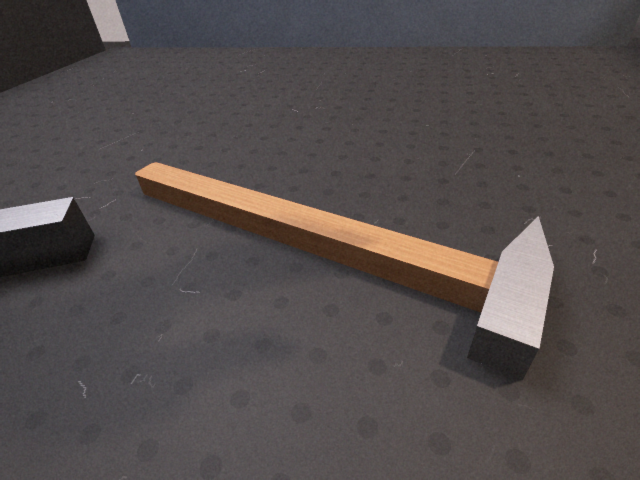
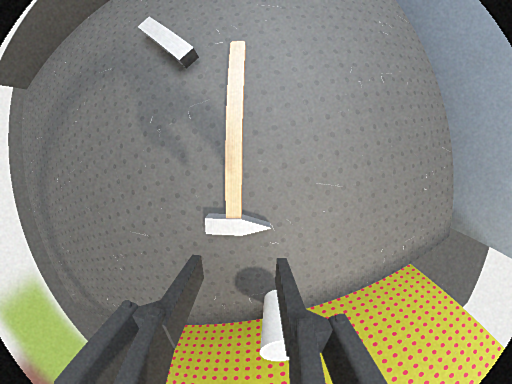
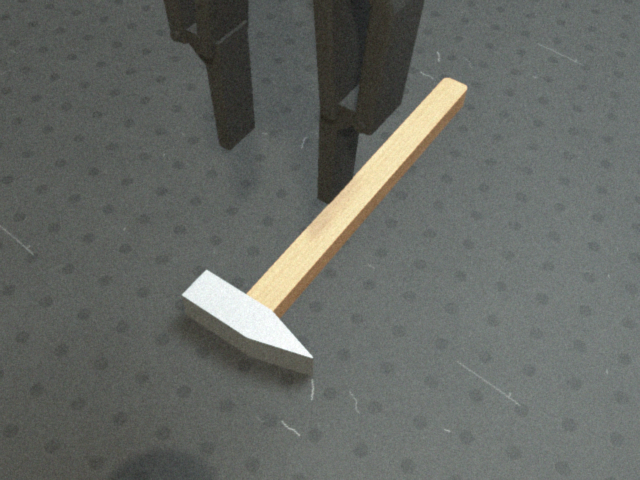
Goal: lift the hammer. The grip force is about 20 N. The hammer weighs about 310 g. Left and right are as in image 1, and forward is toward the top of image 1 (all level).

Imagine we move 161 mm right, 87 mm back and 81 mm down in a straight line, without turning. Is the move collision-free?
No.
